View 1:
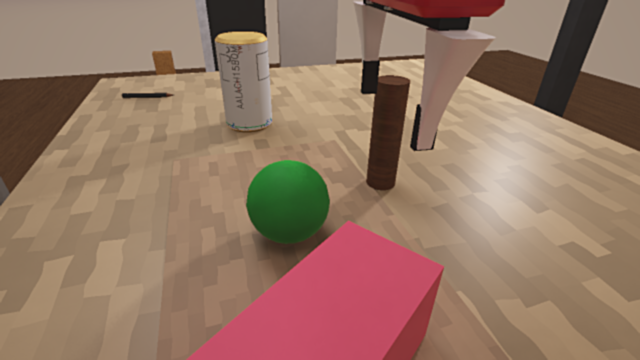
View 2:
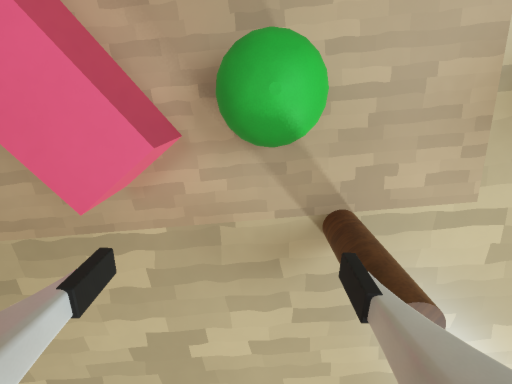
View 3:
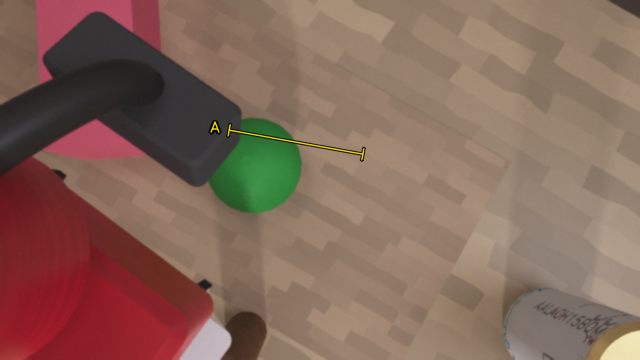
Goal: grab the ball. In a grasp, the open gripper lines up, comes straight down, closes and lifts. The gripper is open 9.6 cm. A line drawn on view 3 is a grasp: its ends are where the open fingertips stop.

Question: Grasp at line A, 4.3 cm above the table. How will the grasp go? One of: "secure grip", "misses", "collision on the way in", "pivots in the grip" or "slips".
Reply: collision on the way in
